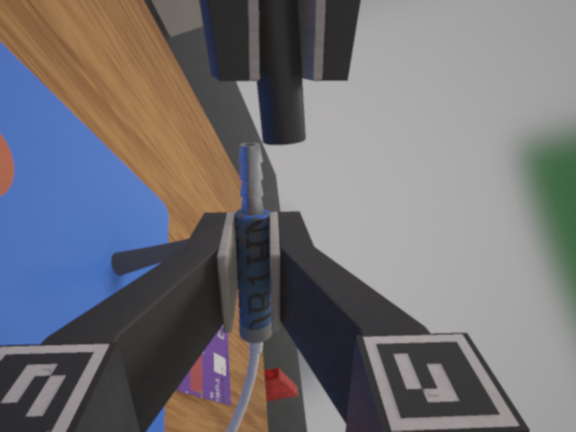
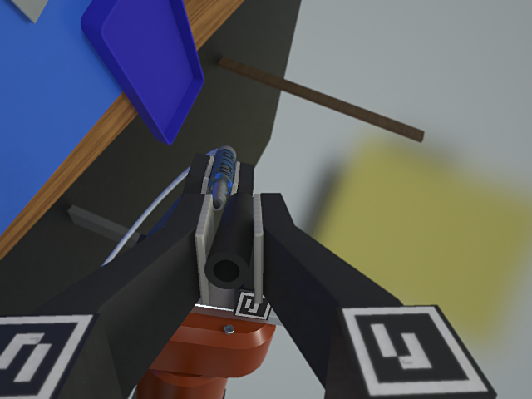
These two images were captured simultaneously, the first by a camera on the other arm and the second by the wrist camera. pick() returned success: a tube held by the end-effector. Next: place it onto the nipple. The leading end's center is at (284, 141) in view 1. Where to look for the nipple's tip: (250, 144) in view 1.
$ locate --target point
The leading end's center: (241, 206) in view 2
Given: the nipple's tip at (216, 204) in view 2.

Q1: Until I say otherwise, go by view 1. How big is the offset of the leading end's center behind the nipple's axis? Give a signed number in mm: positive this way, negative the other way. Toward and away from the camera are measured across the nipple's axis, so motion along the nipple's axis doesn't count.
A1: 1.2
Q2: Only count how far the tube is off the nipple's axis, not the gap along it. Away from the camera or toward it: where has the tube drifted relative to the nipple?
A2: Away from it
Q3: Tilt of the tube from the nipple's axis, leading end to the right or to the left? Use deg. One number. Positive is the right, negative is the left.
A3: 5
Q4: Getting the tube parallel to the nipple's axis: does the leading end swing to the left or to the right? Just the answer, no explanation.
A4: Left
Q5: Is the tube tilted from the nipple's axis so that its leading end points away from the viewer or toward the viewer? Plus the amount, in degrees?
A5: 0°
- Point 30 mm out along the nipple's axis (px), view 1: (246, 7)
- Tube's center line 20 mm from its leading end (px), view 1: (277, 55)
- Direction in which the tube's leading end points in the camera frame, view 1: [0.08, 0.93, 0.37]
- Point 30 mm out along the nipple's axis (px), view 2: (207, 251)
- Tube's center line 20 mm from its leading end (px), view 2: (235, 234)
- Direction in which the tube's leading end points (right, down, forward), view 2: [0.03, -0.41, 0.91]
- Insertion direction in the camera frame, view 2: [-0.05, -0.42, 0.91]
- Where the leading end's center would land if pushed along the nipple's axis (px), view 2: (241, 205)
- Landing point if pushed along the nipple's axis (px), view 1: (284, 143)
